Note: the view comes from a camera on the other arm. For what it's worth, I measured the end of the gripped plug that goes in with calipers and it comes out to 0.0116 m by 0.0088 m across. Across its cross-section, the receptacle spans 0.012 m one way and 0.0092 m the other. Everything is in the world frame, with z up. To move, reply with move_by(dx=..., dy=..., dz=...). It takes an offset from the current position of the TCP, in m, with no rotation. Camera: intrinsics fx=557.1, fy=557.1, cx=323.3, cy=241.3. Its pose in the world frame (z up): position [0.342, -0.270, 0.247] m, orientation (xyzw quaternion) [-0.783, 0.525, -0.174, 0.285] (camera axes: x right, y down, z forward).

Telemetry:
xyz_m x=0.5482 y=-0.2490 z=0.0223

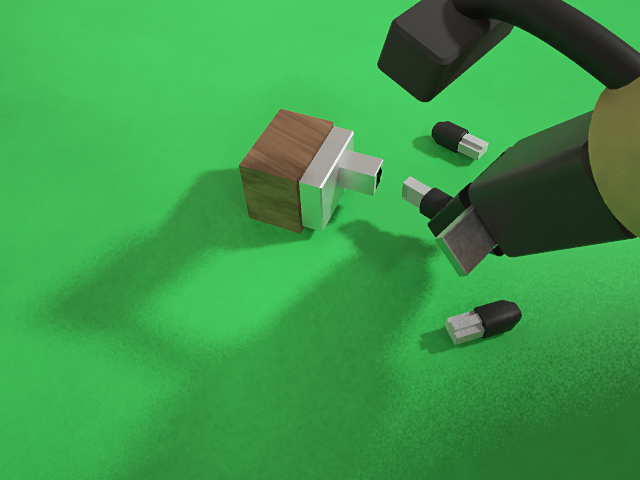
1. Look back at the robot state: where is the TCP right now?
x=0.5482 y=-0.2490 z=0.0223
